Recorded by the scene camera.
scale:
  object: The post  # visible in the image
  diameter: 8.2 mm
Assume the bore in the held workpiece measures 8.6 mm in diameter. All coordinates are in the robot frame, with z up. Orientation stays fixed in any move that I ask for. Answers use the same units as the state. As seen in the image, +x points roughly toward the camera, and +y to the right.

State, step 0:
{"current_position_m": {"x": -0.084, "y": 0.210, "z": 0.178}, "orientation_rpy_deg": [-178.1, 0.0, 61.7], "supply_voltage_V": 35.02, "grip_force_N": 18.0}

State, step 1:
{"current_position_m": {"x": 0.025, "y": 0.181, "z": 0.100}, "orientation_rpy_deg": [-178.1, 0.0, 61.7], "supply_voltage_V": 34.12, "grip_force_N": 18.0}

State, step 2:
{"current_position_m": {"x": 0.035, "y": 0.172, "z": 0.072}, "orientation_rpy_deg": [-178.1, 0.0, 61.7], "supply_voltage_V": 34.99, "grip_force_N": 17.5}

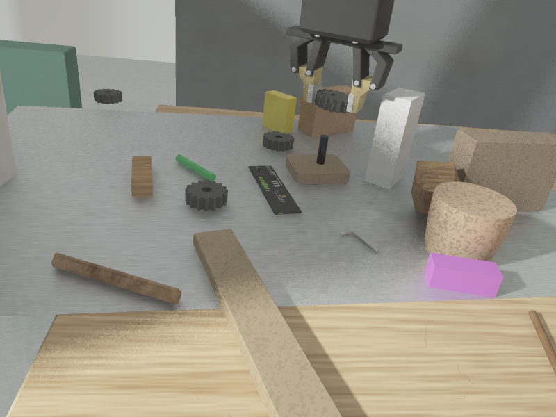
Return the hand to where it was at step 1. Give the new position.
{"x": 0.025, "y": 0.181, "z": 0.100}
